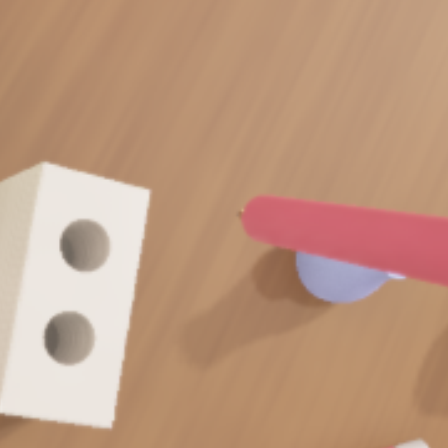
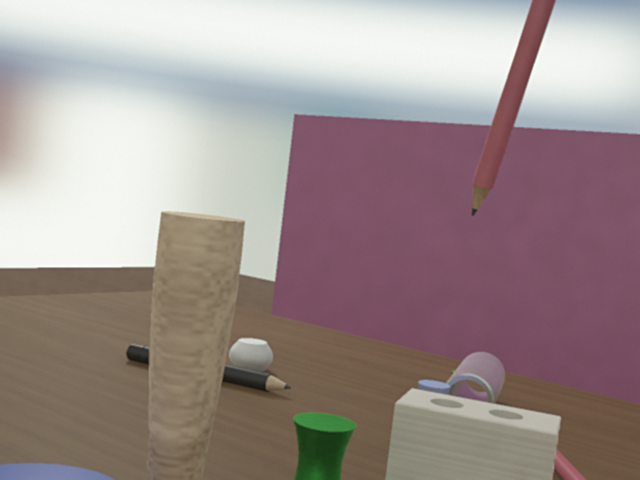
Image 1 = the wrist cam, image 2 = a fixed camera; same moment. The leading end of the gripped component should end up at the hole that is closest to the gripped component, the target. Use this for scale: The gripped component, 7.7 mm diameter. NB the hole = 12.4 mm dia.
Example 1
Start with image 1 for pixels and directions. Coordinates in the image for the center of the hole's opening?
[85, 245]

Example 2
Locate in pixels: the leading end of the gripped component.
[239, 214]

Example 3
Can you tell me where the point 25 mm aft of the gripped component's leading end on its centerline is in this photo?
[297, 224]

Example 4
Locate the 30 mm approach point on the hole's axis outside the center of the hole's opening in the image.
[139, 233]

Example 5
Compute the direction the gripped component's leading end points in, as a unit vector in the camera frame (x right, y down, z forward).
[-0.35, -0.11, 0.93]

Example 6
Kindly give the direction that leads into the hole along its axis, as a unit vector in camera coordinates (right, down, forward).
[-0.50, 0.06, 0.86]

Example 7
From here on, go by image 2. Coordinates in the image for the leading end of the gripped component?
[472, 215]

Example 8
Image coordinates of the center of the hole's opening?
[446, 403]

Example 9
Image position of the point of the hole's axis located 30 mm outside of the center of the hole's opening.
[457, 322]

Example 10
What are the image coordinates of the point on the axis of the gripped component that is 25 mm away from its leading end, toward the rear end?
[494, 149]

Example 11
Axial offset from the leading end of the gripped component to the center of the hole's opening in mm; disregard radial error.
68.8 mm

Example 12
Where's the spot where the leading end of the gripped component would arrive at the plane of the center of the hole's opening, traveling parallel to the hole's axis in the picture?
[448, 402]

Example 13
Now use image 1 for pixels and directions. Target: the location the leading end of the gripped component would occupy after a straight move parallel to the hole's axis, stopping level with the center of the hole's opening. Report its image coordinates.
[90, 247]

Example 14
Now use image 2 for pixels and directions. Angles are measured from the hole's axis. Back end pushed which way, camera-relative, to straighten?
Away from the camera.

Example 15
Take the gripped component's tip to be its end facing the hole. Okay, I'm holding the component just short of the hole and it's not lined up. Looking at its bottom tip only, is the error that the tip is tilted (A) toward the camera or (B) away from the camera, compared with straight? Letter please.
B

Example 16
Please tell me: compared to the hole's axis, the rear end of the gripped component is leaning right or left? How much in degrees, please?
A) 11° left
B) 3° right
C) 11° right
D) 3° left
C

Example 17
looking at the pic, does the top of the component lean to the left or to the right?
right

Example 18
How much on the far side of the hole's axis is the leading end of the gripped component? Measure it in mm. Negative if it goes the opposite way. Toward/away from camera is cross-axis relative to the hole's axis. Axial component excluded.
1.3

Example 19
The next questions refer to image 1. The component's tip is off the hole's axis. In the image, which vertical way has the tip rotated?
Up

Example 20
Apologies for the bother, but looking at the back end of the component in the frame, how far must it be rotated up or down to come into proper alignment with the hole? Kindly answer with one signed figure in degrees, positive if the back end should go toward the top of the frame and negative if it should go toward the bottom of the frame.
+8°
